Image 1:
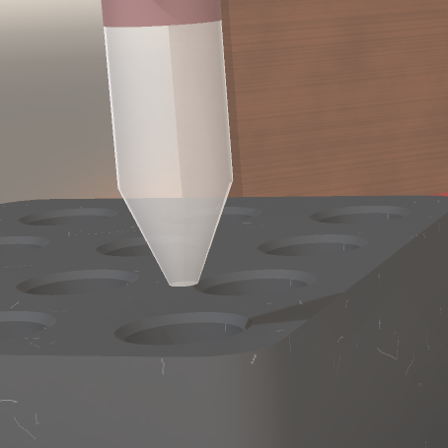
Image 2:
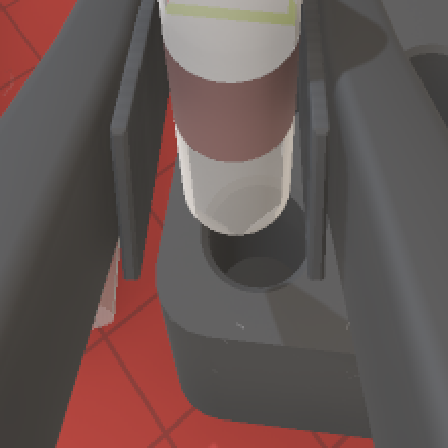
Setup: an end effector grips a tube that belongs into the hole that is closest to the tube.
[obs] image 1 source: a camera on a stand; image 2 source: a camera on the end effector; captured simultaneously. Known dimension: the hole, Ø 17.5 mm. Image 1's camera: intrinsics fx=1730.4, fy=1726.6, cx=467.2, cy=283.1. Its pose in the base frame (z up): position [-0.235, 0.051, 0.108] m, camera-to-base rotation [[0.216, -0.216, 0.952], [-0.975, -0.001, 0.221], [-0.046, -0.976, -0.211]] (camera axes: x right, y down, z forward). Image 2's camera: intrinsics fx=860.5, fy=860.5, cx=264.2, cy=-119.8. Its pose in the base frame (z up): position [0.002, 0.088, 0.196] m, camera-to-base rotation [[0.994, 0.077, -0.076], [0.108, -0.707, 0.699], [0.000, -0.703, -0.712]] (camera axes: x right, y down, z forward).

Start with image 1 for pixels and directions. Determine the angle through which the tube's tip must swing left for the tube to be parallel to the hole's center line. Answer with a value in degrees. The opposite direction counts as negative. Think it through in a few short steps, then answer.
Tip at [183, 283]
30 mm back along its center line: [166, 73]
If it were straight, that would be at [166, 73]
The difference has a component of 0.5 px right
At about 7.27 px/mm, that's 0.5 / 7.27 = 0.1 mm
Its rear end leans asin(0.1 / 30) = 0° that way
Final answer: 0

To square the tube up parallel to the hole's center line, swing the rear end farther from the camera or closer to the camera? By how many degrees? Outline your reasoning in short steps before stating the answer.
If it were straight, the tube would be seen about 78° from end-on
It's seen about 79° from end-on
Its rear end leans 79 - 78 = 1° farther from the camera, so its tip points closer to the camera
Final answer: 1 degree closer

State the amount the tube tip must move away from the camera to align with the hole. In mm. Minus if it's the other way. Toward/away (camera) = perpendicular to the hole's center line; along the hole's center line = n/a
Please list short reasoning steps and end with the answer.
Image 1: tip at [183, 283], hole at [183, 327]
Image 2: tip at [238, 222], hole at [259, 231]
Let g be the gap along the axis, d the offset away from image 1's camera, and s the offset to the right in image 1
s ≈ 0.5 mm
In image 1 it looks 6.3 mm out along the axis: 0.97 g + 0.22 d = 6.3
In image 2 it looks -3.3 mm across the axis (right is positive): 0.96 d + 0.27 s = -3.3
Solving: g = 7.3 mm, d = -3.6 mm
Final answer: 3.6
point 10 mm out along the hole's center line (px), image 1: [178, 260]
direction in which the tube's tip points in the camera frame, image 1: [0.05, 0.98, 0.20]
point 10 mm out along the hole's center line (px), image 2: [258, 205]
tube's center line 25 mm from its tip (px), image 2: [235, 148]
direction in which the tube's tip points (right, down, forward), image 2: [-0.01, 0.70, 0.71]
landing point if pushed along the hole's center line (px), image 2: [239, 240]
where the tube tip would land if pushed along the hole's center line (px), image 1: [187, 333]

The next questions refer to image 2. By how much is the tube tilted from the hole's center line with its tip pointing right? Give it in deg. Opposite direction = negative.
0
